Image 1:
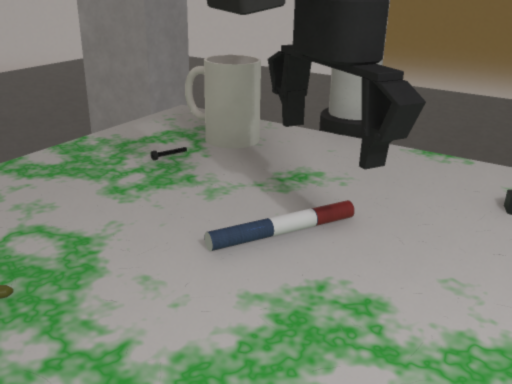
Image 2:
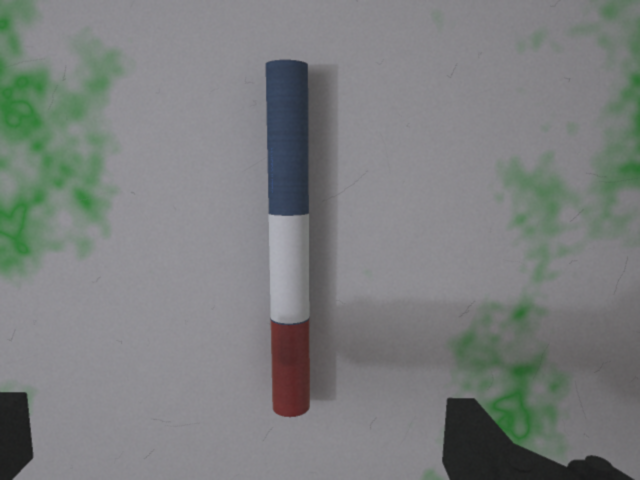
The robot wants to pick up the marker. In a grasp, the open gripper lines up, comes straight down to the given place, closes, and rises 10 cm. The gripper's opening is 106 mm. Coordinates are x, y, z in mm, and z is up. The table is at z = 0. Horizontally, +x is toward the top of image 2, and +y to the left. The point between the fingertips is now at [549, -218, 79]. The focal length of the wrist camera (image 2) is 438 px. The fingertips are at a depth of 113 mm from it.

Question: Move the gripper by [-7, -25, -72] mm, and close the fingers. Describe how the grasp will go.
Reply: It's held firmly, and lifts cleanly.
